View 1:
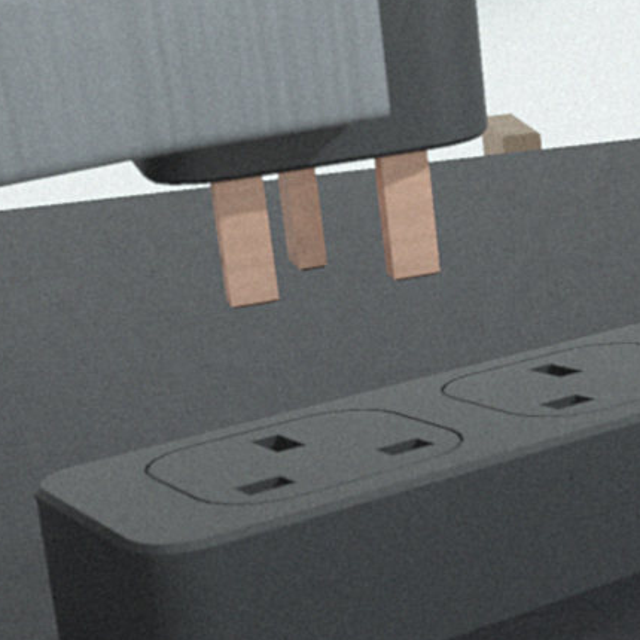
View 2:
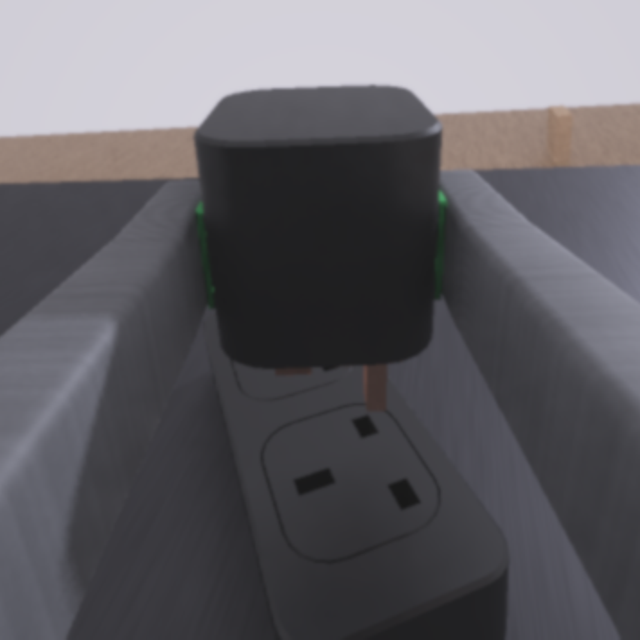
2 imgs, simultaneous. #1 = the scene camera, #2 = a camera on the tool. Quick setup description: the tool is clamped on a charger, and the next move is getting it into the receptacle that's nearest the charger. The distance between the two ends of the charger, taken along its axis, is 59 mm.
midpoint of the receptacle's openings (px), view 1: x=303, y=452
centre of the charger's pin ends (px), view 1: x=319, y=275
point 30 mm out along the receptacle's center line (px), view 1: x=276, y=241
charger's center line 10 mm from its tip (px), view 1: x=310, y=204
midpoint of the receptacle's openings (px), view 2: x=345, y=470
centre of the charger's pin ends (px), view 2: x=327, y=369
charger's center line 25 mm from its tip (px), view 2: x=323, y=271
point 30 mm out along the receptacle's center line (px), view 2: x=333, y=363
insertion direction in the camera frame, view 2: [0.10, 0.93, 0.36]
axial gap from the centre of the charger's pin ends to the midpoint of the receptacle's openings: 24 mm
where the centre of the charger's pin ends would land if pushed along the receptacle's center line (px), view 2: x=337, y=452
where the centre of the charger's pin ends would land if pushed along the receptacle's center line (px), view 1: x=339, y=443
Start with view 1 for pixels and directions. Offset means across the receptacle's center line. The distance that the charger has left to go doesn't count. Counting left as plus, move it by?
5 mm
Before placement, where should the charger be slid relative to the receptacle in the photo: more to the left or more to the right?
It should be slid more to the left.
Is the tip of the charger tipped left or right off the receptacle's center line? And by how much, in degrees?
0°
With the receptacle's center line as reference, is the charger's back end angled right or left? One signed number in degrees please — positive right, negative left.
0
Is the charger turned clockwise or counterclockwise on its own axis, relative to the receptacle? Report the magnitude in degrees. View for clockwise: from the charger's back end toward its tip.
18° clockwise
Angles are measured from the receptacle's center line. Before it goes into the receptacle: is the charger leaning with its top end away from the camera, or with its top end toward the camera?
toward
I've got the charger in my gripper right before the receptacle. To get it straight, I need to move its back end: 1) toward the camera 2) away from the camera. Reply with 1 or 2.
2
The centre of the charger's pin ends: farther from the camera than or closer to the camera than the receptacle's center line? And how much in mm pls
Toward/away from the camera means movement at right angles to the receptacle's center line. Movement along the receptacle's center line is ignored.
3 mm farther
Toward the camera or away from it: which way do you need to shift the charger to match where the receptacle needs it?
Toward
